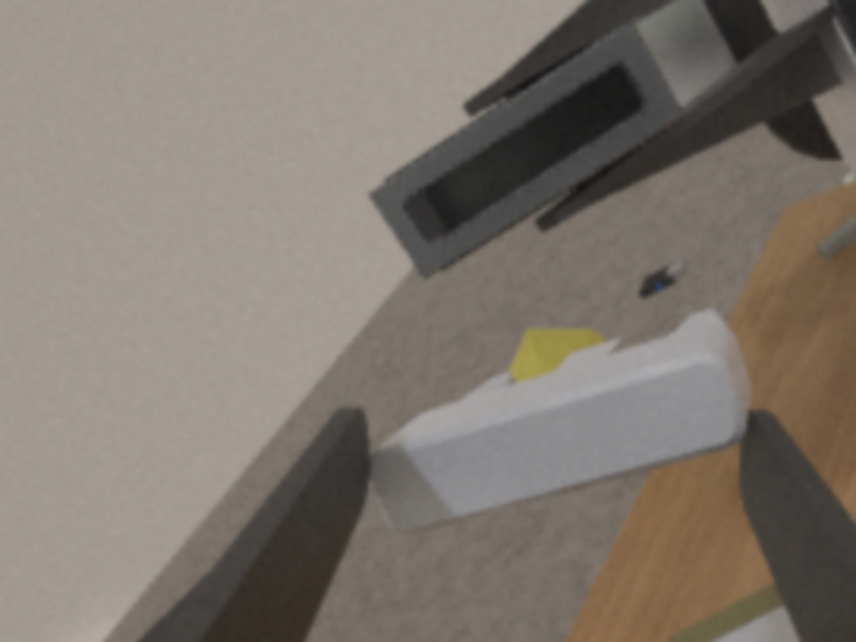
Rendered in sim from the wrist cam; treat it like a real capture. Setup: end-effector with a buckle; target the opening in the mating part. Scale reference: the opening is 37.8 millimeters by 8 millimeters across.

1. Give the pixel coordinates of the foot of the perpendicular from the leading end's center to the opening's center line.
(516, 161)
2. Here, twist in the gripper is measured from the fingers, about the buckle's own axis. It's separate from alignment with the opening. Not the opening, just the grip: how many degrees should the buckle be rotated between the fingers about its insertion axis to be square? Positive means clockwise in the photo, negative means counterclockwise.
21°
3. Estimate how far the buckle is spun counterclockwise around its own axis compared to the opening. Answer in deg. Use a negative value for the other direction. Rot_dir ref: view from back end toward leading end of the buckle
-12
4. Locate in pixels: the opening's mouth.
(523, 156)
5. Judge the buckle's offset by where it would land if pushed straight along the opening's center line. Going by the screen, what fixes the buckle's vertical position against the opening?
Bring it higher
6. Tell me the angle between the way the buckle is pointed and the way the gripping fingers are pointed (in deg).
13
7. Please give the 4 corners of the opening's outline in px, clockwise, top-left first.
(399, 202), (623, 56), (652, 108), (430, 249)
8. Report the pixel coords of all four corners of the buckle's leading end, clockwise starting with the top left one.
(488, 379), (714, 307), (730, 359), (506, 427)
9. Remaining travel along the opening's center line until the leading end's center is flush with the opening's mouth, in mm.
Can't tell exactly when looking along the axis: probably 4 to 19 mm. A side view would help.
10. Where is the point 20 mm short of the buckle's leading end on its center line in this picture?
(577, 407)
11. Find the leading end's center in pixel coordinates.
(606, 369)
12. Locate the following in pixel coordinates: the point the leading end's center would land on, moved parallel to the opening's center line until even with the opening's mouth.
(605, 347)
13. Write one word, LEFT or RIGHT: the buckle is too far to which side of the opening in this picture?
RIGHT
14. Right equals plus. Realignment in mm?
-12.0 mm
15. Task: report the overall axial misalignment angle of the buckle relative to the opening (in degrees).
10
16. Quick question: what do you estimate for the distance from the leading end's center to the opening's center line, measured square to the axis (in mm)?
30.4
